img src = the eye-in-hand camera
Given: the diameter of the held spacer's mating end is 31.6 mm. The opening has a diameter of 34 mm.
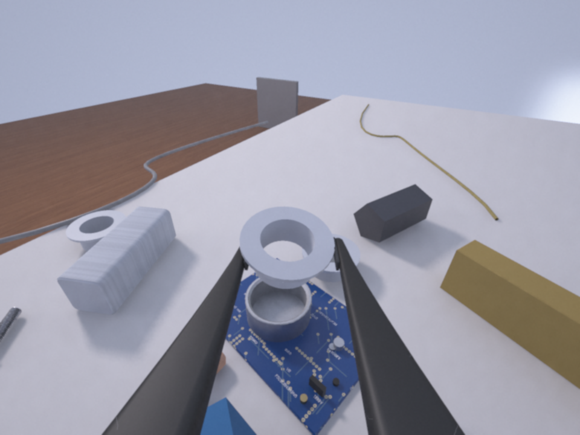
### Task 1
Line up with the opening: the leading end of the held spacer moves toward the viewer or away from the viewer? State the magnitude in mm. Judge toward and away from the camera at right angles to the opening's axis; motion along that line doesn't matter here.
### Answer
11.6 mm away

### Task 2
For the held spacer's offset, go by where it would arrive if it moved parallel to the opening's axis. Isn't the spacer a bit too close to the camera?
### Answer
Yes

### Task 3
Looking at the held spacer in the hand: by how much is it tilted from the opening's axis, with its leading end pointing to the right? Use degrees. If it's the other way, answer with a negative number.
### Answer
-5

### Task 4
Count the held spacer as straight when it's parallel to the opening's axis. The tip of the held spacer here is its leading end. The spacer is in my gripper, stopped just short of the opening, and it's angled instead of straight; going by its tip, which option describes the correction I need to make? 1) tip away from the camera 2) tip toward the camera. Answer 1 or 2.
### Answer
2

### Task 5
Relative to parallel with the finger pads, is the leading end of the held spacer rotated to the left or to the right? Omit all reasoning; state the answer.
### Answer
left
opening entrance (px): (278, 295)
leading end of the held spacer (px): (284, 260)
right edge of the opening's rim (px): (306, 295)
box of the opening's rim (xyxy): [250, 275, 306, 319]
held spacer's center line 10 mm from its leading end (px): (286, 247)
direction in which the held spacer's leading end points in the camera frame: [-0.10, 0.70, 0.70]
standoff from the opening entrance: 39.2 mm
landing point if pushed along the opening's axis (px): (284, 311)
